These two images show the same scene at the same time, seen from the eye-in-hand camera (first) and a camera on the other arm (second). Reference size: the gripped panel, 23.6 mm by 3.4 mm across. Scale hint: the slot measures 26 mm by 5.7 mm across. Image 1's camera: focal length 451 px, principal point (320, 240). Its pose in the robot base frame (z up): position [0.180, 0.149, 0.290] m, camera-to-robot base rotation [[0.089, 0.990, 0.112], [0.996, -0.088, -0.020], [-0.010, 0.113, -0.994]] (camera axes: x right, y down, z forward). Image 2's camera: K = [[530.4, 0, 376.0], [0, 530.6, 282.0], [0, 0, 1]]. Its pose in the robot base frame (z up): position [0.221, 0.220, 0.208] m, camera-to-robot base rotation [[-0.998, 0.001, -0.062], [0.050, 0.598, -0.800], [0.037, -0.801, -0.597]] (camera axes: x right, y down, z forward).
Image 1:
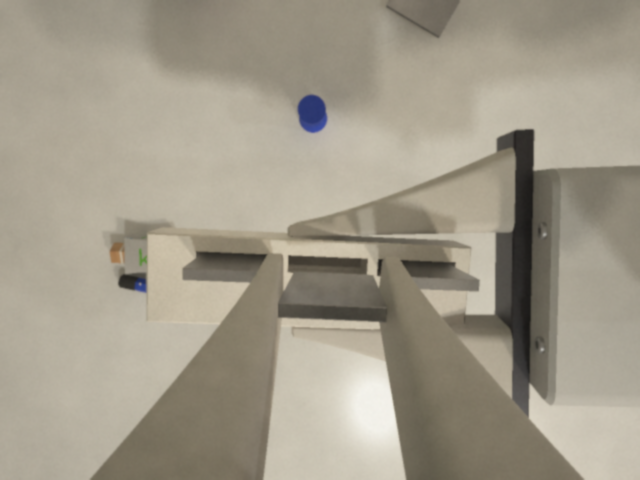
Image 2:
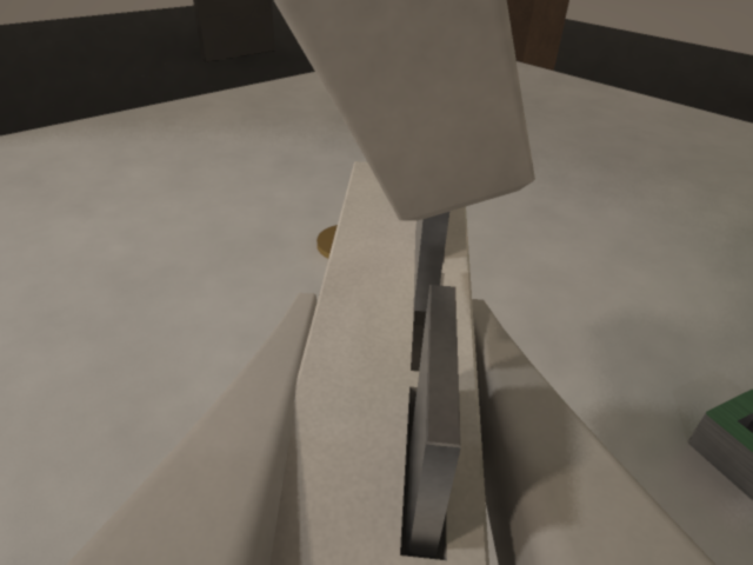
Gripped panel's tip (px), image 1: (333, 278)
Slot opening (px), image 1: (327, 265)
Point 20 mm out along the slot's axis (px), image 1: (333, 278)
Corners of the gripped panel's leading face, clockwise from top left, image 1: (293, 271), (373, 274), (372, 285), (293, 282)
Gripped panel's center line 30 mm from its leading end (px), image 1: (332, 303)
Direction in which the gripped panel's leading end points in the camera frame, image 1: [0.04, -0.11, 0.99]
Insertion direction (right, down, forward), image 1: [-0.06, -0.12, 0.99]
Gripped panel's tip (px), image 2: (424, 268)
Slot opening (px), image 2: (429, 317)
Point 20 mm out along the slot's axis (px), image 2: (440, 225)
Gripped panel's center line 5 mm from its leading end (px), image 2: (427, 242)
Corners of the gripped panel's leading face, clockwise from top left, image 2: (415, 232), (433, 233), (436, 313), (413, 311)
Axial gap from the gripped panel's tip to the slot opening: 11.9 mm
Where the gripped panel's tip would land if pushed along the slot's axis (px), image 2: (419, 319)
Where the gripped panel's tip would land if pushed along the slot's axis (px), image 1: (330, 271)

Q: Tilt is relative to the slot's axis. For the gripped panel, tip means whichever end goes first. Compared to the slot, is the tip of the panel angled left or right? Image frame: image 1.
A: Right.

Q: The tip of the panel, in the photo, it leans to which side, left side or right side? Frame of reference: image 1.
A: right

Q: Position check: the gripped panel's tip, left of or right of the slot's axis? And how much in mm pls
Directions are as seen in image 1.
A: Right, 0.7 mm

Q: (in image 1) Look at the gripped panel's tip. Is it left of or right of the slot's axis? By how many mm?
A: Right, 0.7 mm

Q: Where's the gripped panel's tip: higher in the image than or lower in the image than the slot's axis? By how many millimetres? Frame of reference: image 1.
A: Lower, 1.9 mm

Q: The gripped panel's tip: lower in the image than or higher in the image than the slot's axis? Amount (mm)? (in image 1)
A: Lower, 1.9 mm

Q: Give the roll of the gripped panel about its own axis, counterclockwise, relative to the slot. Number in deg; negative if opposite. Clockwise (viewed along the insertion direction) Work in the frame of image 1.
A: 1

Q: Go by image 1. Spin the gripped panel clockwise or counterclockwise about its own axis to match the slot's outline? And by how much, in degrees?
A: Clockwise, 1 degree

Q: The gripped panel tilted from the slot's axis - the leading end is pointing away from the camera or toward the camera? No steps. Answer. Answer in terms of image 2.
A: Toward
